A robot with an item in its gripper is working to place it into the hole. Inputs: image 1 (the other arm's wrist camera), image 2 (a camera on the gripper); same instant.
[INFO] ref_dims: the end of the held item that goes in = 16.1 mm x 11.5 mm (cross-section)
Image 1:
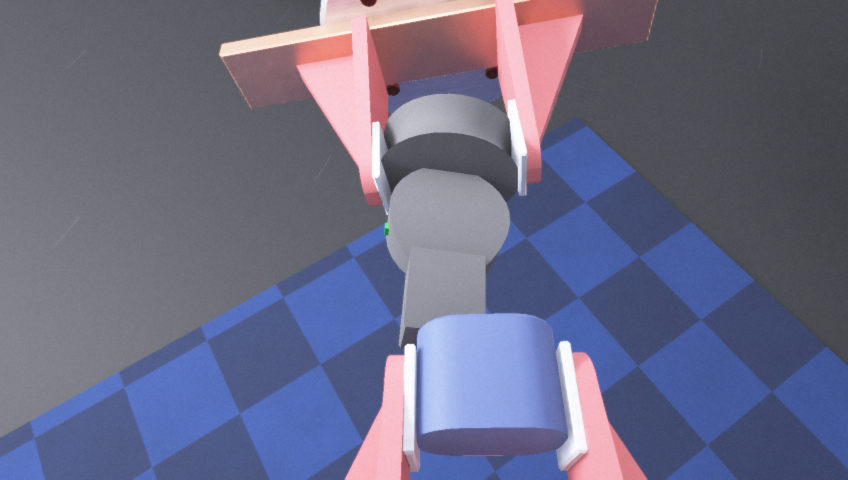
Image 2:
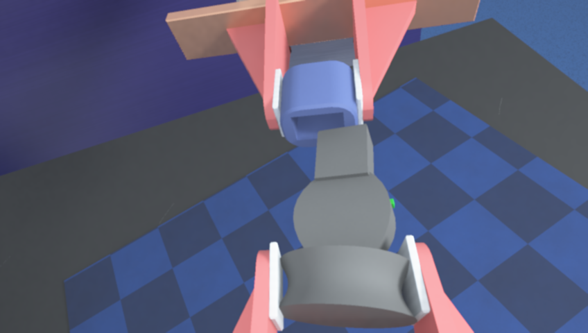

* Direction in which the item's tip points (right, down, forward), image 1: [-0.07, 0.84, -0.54]

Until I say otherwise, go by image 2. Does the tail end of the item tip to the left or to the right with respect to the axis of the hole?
Left

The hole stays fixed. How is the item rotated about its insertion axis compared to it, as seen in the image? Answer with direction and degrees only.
counterclockwise 10 degrees

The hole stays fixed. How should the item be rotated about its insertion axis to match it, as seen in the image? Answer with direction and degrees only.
clockwise 10 degrees

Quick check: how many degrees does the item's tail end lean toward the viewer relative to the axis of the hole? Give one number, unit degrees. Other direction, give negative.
0
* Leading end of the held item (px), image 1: (440, 341)
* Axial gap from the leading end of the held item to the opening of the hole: 0.9 mm
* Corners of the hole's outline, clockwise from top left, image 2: (290, 117), (343, 112), (345, 136), (297, 140)
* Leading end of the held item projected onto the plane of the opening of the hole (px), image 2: (345, 135)
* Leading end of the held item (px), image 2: (345, 137)
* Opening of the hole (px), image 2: (318, 126)
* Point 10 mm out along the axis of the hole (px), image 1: (480, 288)
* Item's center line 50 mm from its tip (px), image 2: (343, 288)
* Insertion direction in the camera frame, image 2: [0.03, -0.85, 0.53]
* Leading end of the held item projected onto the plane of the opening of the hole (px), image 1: (440, 346)
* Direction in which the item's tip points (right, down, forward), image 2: [0.09, -0.85, 0.52]

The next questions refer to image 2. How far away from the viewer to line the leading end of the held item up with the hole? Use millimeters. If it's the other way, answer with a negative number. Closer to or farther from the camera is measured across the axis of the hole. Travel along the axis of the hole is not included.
-5.1

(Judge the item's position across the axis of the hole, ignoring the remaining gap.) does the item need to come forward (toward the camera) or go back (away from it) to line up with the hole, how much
forward, 5.1 mm

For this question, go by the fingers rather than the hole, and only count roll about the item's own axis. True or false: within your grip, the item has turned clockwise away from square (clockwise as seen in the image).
False

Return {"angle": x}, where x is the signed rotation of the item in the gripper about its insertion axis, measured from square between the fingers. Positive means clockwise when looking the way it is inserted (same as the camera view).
{"angle": -17}
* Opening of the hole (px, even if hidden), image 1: (483, 334)
